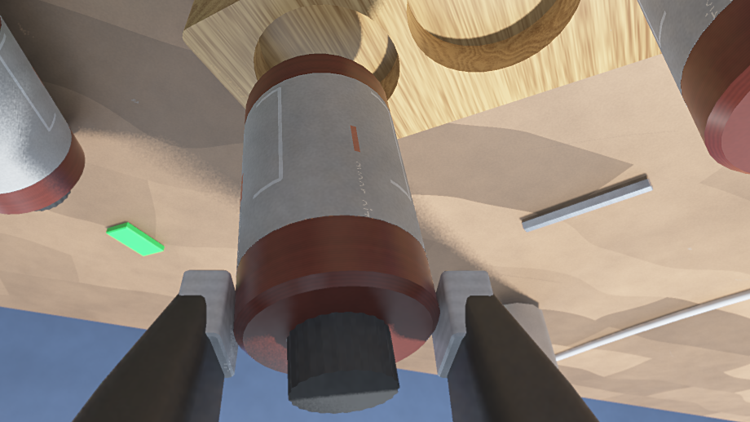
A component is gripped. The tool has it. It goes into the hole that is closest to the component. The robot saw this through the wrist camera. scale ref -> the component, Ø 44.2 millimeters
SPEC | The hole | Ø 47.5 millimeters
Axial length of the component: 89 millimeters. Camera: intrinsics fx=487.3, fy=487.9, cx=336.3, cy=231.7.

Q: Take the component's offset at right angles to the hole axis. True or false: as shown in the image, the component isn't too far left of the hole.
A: False
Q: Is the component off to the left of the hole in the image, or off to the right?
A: It's off to the left.
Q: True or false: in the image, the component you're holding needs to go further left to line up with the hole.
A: False
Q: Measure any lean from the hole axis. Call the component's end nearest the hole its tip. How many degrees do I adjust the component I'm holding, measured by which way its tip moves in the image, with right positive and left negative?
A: 7°
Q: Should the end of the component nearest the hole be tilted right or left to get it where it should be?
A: right
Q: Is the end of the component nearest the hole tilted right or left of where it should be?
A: left
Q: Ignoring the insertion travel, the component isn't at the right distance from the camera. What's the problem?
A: It's too far from the camera.
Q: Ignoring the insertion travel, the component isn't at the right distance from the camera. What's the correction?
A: Bring it closer to the camera.
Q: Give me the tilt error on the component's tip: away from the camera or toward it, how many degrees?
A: Away from the camera, 8°
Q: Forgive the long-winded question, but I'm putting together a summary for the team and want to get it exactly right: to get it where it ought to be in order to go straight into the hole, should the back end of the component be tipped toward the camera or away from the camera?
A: Away
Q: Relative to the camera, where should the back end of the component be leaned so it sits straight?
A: Away from the camera
